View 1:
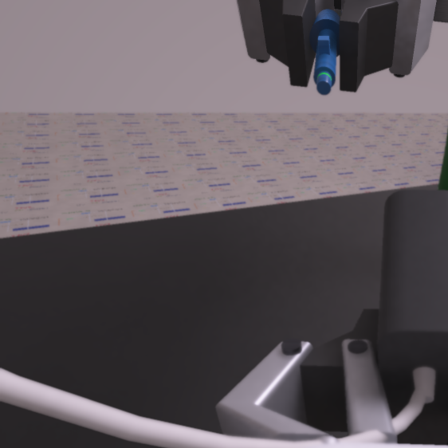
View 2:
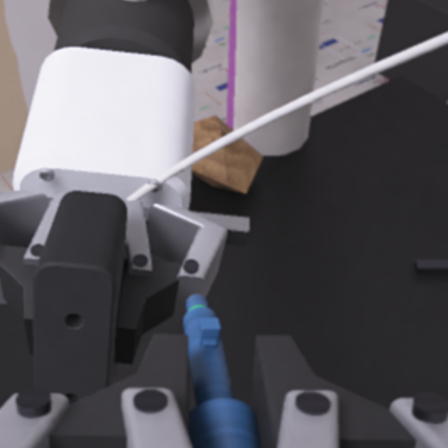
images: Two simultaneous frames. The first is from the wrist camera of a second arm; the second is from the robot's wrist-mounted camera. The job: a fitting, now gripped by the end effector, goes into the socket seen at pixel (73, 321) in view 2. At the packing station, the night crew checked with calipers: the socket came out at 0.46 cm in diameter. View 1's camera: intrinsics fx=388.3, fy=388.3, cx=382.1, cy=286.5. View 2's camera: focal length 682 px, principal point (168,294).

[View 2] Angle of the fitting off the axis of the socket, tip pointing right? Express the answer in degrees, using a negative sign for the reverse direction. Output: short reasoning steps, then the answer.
Tip at (196,302)
30 mm back along its center line: (216,409)
If it were straight, that would be at (198,408)
The difference has a component of 17.7 px right
At about 6.38 px/mm, that's 17.7 / 6.38 = 2.8 mm
Its back end leans asin(2.8 / 30) = 5° that way, so its tip points left
So: -5
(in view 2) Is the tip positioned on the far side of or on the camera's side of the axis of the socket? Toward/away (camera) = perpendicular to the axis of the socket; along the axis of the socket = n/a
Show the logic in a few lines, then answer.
View 2: tip at (196,302), socket at (73,321)
View 1: tip at (323,88), socket at (419,236)
Let g be the gap along the axis, d the offset away from view 2's camera, and s the offset to the right in view 2
s ≈ 25.8 mm
In view 2 it looks -8.8 mm out along the axis: 0.59 g + 0.8 d - 0.1 s = -8.8
In view 1 it looks 40.7 mm out along the axis: 0.69 g - 0.72 d + 0.04 s = 40.7
Solving: g = 27.9 mm, d = -28.4 mm
So: Camera's side
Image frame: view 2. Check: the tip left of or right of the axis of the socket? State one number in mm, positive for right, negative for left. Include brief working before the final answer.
Tip at (196,302), socket at (73,321)
Gap along the axis ≈ 28.0 mm
Pushed straight in, it lands at (194,234)
Its miss has a component of 108.7 px right
Scale that way ≈ 4.22 px/mm
Offset = 108.7 / 4.22 = 25.8 mm
So: 25.8
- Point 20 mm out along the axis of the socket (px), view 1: (418,191)
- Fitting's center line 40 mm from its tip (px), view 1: (328,32)
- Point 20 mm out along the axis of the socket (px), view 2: (61,372)
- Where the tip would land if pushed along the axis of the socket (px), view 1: (307,145)
